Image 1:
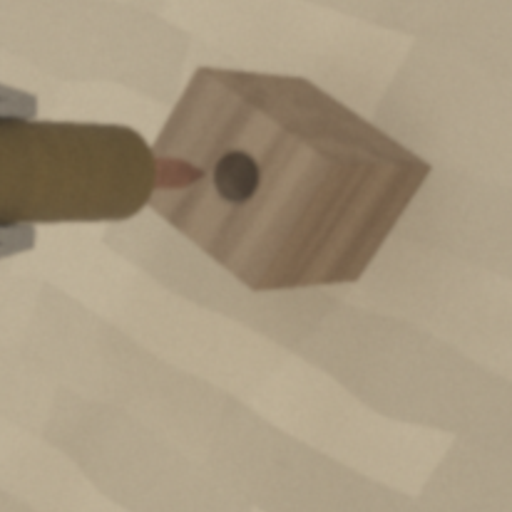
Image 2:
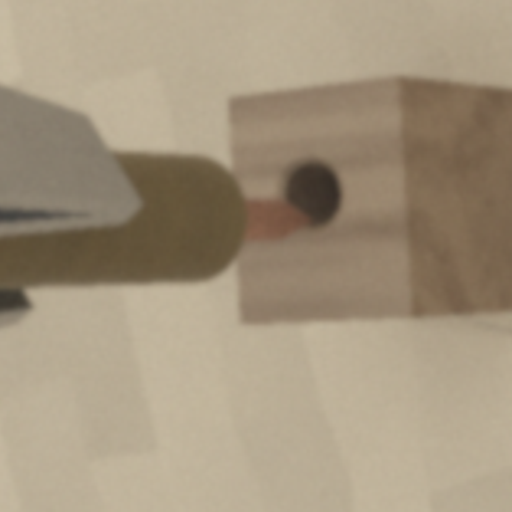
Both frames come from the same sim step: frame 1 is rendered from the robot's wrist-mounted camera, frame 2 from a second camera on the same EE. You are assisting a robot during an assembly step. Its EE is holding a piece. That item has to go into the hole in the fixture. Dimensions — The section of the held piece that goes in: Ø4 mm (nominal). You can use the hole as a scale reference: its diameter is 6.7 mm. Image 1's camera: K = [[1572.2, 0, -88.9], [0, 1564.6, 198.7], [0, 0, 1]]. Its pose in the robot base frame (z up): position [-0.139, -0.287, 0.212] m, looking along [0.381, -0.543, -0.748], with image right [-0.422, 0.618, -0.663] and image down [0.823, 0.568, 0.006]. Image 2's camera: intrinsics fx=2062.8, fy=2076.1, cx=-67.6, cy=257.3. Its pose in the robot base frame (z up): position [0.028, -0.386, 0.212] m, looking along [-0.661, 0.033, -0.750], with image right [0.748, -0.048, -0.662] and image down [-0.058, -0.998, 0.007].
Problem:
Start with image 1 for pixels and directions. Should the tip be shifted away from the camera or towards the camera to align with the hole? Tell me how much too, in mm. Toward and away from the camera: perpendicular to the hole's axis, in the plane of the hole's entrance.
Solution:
Towards, 3.0 mm
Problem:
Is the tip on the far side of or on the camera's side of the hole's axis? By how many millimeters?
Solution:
Far side, 3.0 mm
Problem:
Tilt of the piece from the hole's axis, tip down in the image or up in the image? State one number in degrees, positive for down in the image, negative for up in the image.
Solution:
0
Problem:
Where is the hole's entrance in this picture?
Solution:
(233, 176)
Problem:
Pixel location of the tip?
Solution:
(202, 173)
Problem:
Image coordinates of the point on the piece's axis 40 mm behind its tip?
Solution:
(15, 171)
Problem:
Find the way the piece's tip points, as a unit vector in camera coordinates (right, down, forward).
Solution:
[0.66, -0.01, 0.75]
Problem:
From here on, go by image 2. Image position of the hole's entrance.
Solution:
(309, 195)
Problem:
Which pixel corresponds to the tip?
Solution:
(308, 220)
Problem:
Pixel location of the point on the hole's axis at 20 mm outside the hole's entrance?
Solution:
(198, 192)
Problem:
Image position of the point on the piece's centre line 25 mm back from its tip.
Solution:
(164, 218)
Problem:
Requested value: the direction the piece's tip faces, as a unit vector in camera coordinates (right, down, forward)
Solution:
[0.66, -0.01, 0.75]
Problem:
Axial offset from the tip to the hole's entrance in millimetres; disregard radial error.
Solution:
2.7 mm
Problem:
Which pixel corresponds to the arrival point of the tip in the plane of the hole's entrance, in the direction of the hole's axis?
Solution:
(322, 220)
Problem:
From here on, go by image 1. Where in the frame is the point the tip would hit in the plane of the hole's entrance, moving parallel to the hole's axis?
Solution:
(213, 173)
